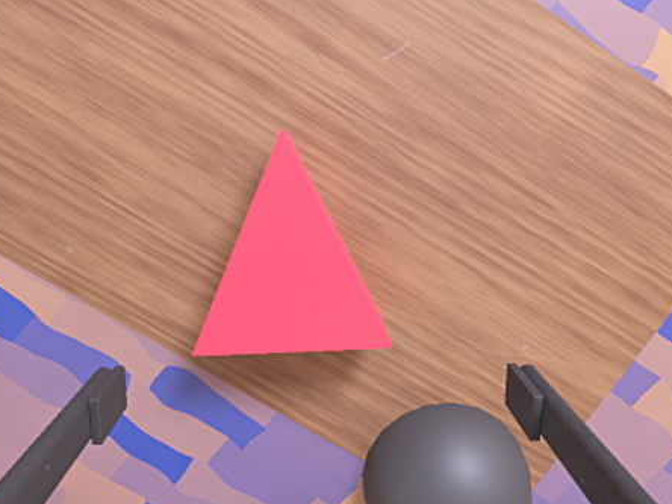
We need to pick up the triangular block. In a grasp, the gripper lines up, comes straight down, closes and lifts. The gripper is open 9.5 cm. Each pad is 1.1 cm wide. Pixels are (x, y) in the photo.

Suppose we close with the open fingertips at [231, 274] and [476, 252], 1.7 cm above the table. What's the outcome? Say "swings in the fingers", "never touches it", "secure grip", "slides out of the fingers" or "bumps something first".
bumps something first
